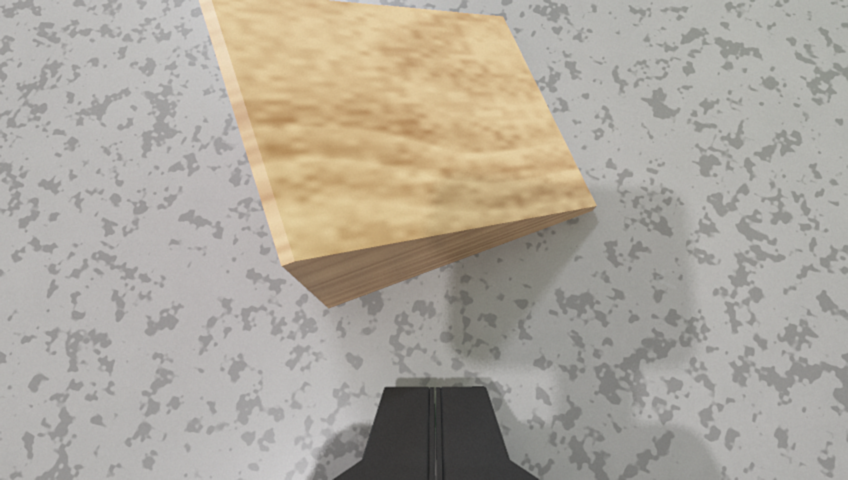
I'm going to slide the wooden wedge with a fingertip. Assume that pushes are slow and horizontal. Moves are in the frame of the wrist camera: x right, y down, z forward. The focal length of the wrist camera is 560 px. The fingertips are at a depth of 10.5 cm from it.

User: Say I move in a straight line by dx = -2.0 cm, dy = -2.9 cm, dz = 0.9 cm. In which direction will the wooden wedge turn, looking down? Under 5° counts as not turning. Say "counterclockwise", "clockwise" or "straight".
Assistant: clockwise
